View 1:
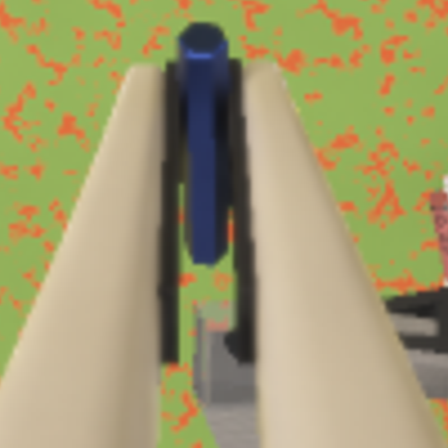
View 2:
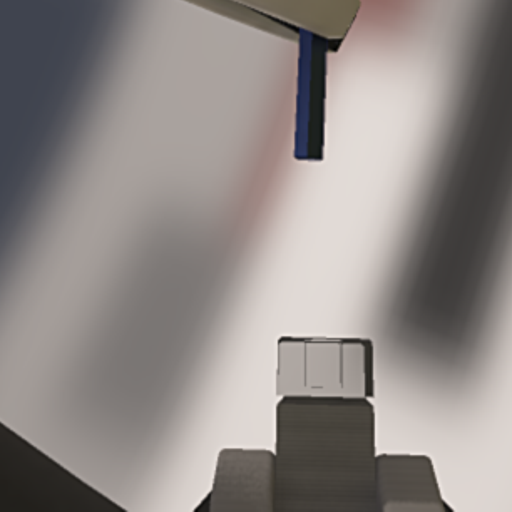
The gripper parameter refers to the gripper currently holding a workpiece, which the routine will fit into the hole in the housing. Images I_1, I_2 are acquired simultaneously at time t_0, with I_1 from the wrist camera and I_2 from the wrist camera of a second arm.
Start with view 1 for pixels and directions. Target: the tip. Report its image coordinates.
(207, 250)
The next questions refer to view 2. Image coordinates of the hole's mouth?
(323, 340)
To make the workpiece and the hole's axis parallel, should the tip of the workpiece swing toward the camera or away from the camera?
Toward
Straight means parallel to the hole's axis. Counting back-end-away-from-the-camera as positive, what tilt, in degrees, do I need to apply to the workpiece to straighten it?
10 degrees
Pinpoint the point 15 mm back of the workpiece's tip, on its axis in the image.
(312, 59)
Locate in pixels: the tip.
(308, 159)
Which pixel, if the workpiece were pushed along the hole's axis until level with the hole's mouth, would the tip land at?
(307, 340)
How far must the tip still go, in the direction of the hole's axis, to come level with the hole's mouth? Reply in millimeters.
24 mm
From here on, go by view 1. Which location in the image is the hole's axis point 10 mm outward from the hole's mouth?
(230, 299)
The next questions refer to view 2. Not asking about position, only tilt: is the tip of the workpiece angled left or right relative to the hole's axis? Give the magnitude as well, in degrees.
Left, 2°
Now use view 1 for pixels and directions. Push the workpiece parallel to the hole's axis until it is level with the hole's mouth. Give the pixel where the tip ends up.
(245, 355)
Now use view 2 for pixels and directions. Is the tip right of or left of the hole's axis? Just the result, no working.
Left
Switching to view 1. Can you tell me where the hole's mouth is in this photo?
(244, 339)
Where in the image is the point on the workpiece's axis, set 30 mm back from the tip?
(203, 68)
